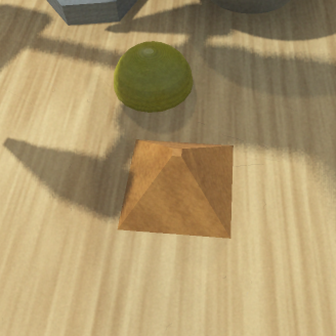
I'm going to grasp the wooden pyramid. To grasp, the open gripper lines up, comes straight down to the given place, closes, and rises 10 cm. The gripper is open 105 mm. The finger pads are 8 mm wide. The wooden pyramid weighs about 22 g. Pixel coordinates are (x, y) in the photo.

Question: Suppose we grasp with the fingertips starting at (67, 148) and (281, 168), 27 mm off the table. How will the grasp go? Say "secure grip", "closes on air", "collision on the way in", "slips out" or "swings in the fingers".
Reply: slips out
